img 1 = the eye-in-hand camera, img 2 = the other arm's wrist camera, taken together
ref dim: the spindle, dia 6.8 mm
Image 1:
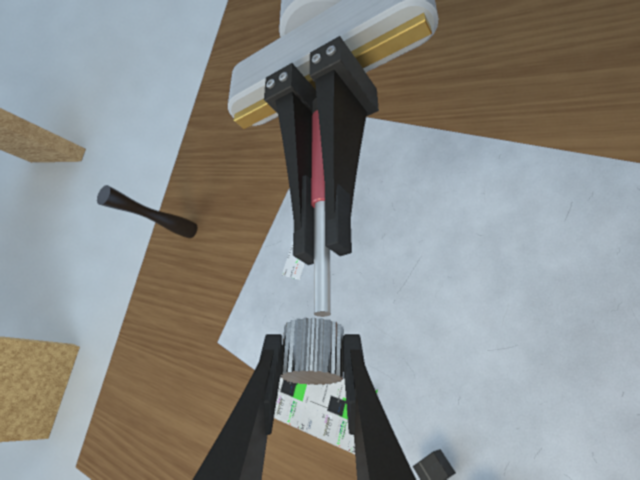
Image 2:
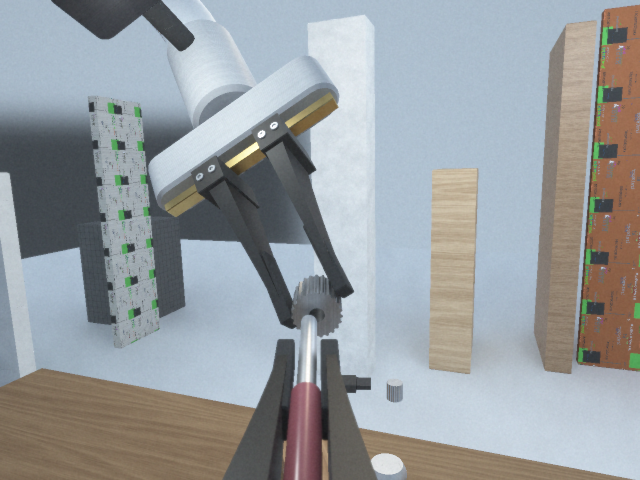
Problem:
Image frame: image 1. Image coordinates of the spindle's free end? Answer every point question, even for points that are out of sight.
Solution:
(322, 314)
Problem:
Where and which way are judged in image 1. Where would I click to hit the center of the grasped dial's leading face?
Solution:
(314, 327)
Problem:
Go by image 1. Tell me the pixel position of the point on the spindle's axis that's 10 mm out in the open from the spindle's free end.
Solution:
(322, 339)
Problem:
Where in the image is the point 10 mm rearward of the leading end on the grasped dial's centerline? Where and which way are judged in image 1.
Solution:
(312, 353)
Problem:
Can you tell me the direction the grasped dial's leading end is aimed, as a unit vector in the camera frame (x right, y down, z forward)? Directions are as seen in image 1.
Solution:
[0.04, -0.87, 0.50]
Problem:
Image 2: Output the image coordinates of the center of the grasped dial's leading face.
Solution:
(316, 315)
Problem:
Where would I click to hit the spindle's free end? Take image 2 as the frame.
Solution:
(308, 322)
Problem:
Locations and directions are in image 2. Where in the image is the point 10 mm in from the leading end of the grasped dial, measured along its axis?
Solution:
(317, 304)
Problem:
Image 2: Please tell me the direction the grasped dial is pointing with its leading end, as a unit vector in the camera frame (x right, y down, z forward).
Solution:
[-0.01, 0.33, -0.95]
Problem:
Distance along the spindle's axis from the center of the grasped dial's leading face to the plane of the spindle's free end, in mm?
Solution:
5.1 mm
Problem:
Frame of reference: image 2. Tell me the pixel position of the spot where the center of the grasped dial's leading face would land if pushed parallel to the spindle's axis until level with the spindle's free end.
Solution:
(316, 320)
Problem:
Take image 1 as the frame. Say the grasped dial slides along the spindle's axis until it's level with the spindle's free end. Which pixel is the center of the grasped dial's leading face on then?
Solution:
(314, 315)
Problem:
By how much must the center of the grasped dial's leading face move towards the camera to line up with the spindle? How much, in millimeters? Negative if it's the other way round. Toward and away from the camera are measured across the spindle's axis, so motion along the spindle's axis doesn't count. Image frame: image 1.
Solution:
1.4
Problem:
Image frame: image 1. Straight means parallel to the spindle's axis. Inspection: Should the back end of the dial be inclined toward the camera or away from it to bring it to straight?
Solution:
The back end should be inclined 2° away from the camera.
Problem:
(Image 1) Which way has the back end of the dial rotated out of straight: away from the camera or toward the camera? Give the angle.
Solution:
Toward the camera, 2°
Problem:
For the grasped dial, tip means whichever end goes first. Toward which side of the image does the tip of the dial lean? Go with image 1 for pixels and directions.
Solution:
Right
